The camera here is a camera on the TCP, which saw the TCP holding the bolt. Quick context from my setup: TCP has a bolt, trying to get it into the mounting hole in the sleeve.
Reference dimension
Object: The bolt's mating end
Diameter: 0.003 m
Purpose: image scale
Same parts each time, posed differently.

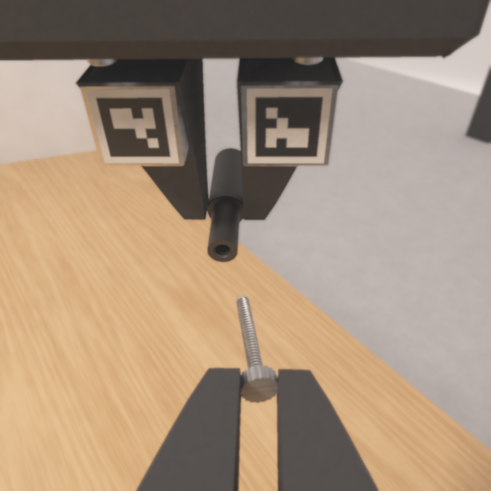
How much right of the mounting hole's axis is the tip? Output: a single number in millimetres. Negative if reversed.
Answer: +5.6
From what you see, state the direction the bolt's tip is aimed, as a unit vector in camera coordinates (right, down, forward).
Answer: [-0.13, -0.57, 0.81]

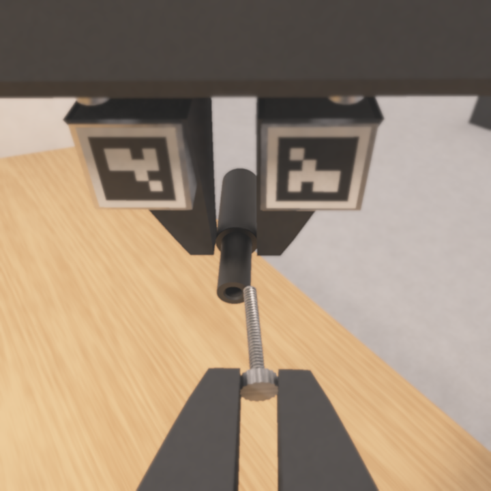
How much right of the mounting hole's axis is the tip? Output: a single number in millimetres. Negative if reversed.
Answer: +3.6
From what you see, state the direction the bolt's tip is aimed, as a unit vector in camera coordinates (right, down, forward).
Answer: [-0.06, -0.69, 0.72]

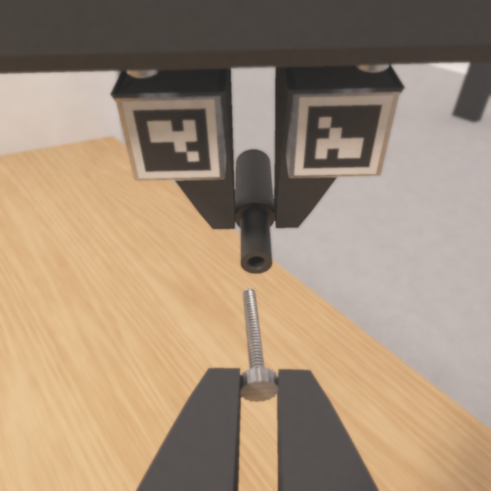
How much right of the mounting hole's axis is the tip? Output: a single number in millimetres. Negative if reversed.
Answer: -1.9
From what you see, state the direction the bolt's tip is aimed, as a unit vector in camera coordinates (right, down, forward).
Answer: [-0.07, -0.66, 0.75]
